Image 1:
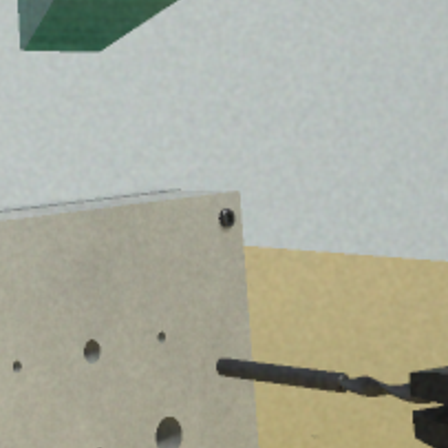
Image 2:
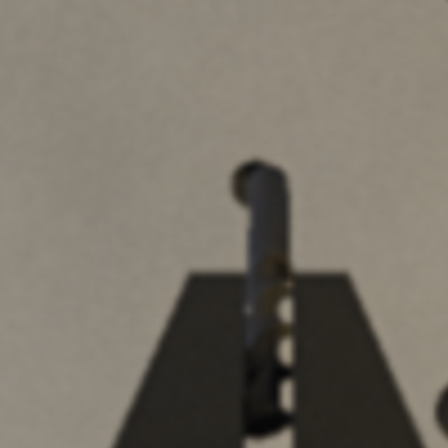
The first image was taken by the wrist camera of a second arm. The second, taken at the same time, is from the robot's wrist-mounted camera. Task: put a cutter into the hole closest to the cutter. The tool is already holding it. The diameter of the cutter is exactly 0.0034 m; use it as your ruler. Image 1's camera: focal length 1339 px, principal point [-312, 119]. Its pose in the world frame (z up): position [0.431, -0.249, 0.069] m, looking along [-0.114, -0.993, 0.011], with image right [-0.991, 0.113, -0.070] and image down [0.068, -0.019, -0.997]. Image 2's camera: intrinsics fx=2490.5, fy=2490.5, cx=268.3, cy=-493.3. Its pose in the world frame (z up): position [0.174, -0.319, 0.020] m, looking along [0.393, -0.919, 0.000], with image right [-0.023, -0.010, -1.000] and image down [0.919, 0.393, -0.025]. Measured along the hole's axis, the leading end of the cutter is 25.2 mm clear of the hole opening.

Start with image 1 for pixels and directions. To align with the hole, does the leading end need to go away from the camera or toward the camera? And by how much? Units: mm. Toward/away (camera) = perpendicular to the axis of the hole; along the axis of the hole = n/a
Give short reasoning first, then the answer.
Image 1: leading end at [220, 366], hole at [92, 351]
Image 2: leading end at [269, 183], hole at [255, 185]
Let g be the gap along the axis, d the offset away from image 1's camera, and s the offset downward in image 1
s ≈ -0.5 mm
In image 1 it looks 23.1 mm out along the axis: 0.73 g + 0.68 d = 23.1
In image 2 it looks -0.1 mm out along the axis: 0.25 g - 0.94 d + 0.23 s = -0.1
Solving: g = 25.4 mm, d = 6.7 mm
Answer: Toward, 6.7 mm
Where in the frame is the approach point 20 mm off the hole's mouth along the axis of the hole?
[173, 362]
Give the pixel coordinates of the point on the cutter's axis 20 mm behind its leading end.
[318, 379]
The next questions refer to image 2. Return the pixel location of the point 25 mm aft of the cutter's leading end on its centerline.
[269, 273]
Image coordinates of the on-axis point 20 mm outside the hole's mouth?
[254, 246]
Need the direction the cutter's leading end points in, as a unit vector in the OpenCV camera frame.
[0.00, 0.01, 1.00]
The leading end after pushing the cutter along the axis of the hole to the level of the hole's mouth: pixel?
[269, 113]
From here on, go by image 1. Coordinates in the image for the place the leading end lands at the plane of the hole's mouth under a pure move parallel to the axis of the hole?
[115, 352]
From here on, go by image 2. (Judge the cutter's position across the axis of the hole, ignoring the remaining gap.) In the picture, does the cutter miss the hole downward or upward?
It misses upward in the picture.
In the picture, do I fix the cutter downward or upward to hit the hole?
Fix it downward in the picture.
